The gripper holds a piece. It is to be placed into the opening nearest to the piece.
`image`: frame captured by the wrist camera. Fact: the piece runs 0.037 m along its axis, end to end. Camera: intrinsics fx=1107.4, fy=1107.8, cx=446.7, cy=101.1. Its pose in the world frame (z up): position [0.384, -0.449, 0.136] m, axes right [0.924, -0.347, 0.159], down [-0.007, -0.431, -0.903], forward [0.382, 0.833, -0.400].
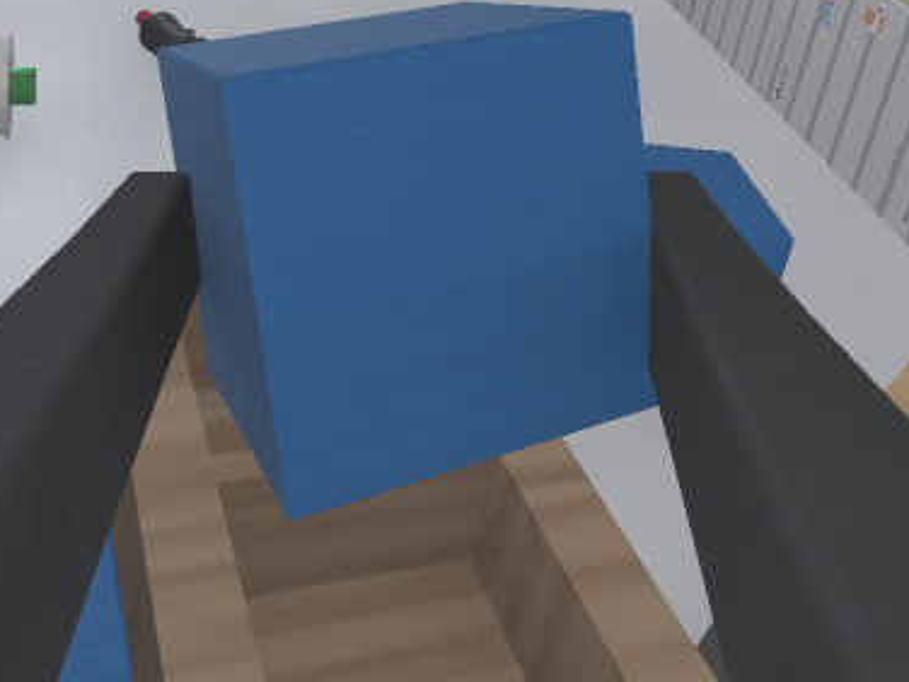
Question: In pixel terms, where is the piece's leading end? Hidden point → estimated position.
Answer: (418, 389)
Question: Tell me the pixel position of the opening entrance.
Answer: (409, 578)
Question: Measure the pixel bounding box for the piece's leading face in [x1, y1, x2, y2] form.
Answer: [214, 301, 661, 521]
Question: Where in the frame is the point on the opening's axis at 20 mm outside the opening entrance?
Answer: (436, 441)
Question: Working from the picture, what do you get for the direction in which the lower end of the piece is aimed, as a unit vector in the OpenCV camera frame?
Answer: [0.12, 0.98, 0.16]
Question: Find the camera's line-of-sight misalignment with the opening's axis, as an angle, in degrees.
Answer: 43 degrees
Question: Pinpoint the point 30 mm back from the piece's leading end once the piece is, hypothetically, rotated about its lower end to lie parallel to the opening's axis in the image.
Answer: (466, 128)
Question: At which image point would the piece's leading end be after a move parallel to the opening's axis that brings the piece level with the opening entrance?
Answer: (381, 586)
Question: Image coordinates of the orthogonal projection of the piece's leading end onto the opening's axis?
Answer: (448, 383)
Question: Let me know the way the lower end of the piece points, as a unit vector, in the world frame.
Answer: [0.17, -0.33, -0.93]
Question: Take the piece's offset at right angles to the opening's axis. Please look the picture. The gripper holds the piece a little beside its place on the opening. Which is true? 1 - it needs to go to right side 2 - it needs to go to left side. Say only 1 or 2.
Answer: 1
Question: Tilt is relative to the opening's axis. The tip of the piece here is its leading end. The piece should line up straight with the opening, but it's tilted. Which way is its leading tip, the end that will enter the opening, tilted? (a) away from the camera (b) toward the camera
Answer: b
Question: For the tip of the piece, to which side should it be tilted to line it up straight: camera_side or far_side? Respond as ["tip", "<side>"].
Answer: ["tip", "far_side"]
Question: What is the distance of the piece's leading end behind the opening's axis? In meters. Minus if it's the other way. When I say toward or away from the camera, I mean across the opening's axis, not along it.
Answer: -0.0019
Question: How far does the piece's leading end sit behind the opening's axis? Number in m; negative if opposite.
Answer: -0.0019
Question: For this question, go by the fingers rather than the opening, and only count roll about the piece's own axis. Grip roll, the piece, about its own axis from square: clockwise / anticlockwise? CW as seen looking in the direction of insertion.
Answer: anticlockwise
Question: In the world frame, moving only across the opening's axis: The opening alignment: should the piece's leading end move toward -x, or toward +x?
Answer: +x
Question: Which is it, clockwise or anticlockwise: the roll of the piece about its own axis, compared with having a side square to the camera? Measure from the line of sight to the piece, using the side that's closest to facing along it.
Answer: anticlockwise
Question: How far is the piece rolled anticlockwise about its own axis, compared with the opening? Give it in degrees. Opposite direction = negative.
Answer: 1
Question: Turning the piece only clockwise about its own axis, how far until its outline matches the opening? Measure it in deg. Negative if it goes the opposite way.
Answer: 1
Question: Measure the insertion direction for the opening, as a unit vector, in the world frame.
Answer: [0.00, 0.00, -1.00]
